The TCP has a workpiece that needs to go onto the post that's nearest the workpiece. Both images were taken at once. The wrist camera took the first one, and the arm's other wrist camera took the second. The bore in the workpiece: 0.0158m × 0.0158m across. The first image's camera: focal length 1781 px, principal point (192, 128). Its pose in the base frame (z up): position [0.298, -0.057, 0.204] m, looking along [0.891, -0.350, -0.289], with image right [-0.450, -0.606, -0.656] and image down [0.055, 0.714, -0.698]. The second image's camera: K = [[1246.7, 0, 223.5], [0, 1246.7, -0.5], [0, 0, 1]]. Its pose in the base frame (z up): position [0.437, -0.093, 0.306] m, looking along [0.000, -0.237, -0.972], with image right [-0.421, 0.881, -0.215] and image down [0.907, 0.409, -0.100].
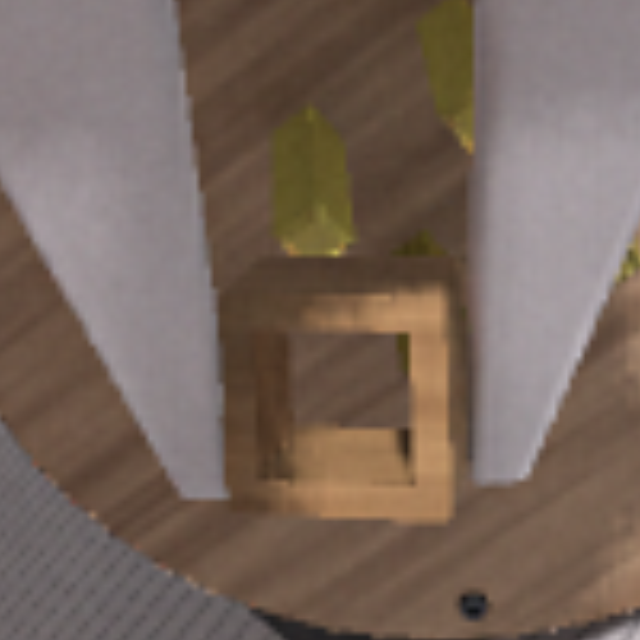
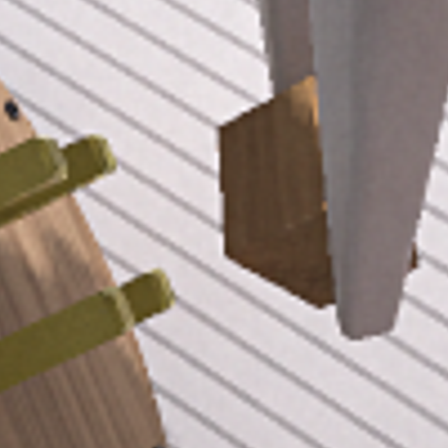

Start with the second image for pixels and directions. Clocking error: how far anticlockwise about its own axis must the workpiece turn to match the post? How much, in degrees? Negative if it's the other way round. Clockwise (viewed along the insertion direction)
36
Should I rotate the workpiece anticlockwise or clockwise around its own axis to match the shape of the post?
anticlockwise
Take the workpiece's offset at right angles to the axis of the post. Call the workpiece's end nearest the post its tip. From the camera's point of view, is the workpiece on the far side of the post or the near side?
The far side
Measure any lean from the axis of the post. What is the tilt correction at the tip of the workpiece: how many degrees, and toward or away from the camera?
20° toward the camera
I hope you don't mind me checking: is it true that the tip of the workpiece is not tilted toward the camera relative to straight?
Yes
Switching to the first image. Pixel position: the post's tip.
(314, 243)
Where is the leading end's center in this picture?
(361, 358)
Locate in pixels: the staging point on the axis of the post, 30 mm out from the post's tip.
(323, 374)
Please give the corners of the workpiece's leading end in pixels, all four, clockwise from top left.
(254, 254), (464, 256), (470, 462), (263, 455)
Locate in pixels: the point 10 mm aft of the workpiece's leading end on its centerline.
(346, 384)
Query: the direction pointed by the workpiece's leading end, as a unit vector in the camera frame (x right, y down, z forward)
[0.25, -0.15, 0.96]
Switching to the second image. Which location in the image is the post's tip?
(123, 307)
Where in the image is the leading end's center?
(268, 217)
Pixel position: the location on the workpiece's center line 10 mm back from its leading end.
(321, 192)
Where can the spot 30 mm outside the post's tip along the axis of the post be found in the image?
(301, 223)
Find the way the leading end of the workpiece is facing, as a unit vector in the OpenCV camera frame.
[-0.76, 0.45, 0.47]
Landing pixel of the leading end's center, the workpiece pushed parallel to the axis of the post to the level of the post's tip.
(122, 287)
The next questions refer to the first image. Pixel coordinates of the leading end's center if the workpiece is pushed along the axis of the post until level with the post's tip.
(349, 249)
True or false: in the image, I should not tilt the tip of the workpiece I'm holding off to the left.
False
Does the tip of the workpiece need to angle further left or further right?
Further left
